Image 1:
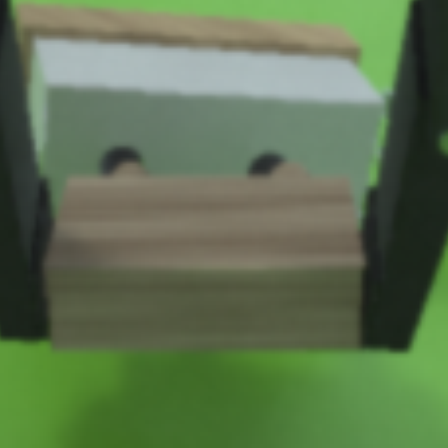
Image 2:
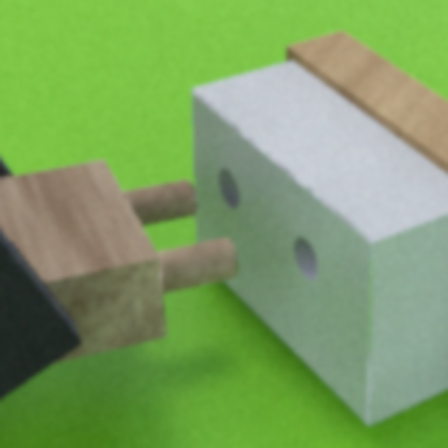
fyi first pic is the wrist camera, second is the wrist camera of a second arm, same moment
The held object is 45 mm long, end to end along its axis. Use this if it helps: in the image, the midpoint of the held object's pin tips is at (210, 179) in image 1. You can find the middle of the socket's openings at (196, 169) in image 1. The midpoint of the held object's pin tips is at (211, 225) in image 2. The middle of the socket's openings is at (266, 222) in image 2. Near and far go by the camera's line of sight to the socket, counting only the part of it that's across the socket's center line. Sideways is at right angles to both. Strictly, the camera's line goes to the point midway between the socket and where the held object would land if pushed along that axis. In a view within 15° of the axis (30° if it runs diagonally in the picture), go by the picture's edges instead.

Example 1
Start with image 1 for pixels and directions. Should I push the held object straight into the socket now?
No. Tilt the held object's tail end 11.7° right and 6.5° away from the camera, pivoting on its leading end. Turn it 9.0° clockwise, as seen from its tail end. Move the held object 1.6 mm left and 2.8 mm away from the camera. Then guide it straight in.
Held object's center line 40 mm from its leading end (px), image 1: (205, 294)
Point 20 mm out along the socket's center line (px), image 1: (219, 219)
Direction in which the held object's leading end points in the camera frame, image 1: [0.01, -0.47, 0.88]
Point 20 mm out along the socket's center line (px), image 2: (167, 257)
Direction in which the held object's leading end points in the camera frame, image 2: [0.90, -0.13, 0.41]
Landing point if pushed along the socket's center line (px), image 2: (265, 207)
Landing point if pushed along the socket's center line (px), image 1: (198, 153)
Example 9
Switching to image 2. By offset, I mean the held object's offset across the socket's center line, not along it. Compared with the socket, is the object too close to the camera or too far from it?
Too close
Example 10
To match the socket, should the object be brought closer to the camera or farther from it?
Farther
